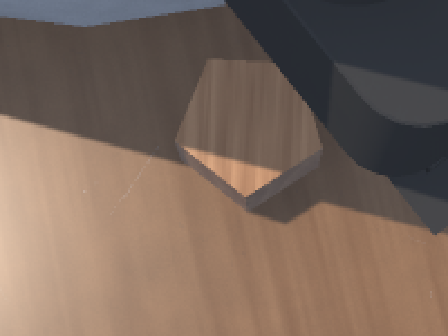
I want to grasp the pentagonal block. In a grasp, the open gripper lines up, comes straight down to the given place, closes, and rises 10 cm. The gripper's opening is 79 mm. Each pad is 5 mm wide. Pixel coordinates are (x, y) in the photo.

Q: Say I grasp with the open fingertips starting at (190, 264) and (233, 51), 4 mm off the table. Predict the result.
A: It's held firmly, and lifts cleanly.
